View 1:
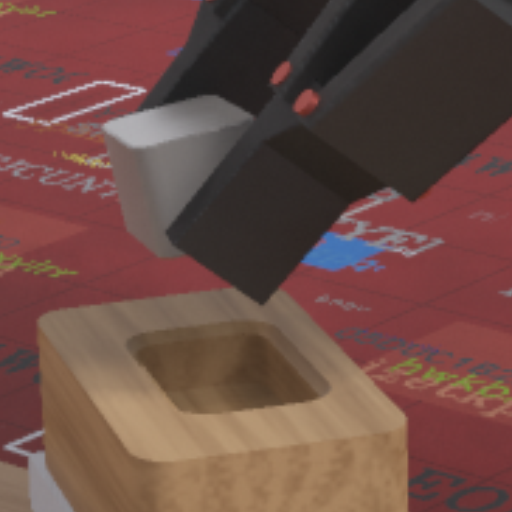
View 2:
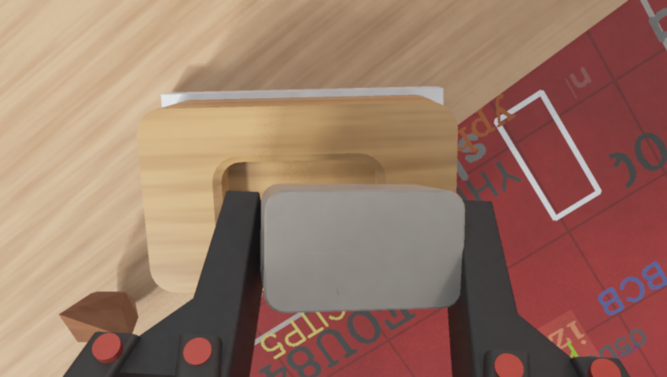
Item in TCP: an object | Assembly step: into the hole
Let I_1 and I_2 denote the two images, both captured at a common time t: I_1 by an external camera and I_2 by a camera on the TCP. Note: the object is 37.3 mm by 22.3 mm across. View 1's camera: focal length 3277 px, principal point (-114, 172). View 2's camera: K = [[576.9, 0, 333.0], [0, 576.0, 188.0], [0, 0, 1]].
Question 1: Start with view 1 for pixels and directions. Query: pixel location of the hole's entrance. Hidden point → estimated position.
(225, 365)
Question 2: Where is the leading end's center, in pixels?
(202, 229)
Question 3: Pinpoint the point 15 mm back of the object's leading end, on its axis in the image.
(182, 149)
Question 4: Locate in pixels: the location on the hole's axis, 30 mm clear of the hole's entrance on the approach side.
(219, 206)
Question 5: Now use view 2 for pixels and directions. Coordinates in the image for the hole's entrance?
(300, 210)
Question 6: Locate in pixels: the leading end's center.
(347, 235)
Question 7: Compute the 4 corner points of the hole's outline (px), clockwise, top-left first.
(218, 163), (378, 160), (378, 254), (225, 258)
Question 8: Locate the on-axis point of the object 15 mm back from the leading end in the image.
(361, 246)
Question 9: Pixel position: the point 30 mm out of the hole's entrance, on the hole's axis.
(292, 248)
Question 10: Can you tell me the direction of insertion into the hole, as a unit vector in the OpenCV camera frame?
[0.00, -0.22, 0.97]
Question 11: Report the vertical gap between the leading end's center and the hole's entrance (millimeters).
22.3
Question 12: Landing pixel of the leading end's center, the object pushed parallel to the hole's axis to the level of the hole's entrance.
(344, 208)
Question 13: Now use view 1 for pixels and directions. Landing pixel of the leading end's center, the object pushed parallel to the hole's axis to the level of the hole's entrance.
(206, 344)
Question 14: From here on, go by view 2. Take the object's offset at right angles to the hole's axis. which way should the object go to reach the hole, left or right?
left
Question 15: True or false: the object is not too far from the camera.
True
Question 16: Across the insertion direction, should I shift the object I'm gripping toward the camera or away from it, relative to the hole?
I should shift it away from the camera.
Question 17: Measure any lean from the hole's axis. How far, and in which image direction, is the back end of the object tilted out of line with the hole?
8.3° to the right
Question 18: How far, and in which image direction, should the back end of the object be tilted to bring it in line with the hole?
8.3° to the left
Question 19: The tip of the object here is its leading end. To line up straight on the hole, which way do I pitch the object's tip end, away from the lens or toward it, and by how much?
Toward the lens, 9.9°
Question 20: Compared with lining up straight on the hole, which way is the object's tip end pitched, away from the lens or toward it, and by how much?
Away from the lens, 9.9°
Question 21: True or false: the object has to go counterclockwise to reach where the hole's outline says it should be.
True.
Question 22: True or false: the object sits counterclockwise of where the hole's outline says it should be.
False.
